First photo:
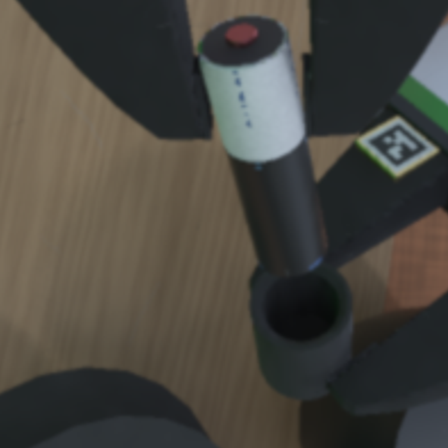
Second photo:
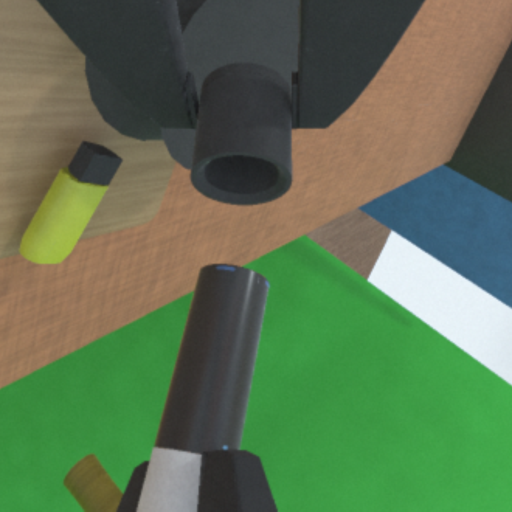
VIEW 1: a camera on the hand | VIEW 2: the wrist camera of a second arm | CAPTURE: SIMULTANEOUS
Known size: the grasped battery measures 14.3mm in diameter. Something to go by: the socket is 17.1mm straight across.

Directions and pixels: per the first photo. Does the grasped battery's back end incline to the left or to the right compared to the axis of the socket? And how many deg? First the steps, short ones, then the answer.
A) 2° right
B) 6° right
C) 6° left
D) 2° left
Tip at (291, 248)
50 mm back along its center line: (242, 39)
If it were straight, that would be at (276, 60)
The difference has a component of 33.9 px to the left
At about 6.67 px/mm, that's 33.9 / 6.67 = 5.1 mm
Its back end leans asin(5.1 / 50) = 6° that way, so its tip points to the right
=> C
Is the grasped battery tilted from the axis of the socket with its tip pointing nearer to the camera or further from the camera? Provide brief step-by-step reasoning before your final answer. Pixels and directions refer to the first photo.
Tip at (291, 248)
50 mm back along its center line: (242, 39)
If it were straight, that would be at (276, 60)
The difference has a component of 26.1 px further from the camera
At about 4.48 px/mm, that's 26.1 / 4.48 = 5.8 mm
Its back end leans asin(5.8 / 50) = 7° that way, so its tip points nearer to the camera
=> Nearer
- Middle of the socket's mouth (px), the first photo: (301, 301)
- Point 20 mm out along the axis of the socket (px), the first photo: (297, 251)
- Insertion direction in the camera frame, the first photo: [0.02, 0.66, 0.75]
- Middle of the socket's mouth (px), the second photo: (241, 180)
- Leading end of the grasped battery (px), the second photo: (234, 276)
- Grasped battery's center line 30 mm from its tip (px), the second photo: (197, 448)
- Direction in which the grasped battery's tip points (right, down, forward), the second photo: [0.15, -0.81, 0.57]
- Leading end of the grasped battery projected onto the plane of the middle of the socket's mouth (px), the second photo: (240, 183)
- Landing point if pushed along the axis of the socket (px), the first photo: (295, 303)
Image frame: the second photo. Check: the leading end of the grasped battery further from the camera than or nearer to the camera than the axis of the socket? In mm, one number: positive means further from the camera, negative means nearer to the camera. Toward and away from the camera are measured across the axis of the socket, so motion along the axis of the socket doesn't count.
1.3
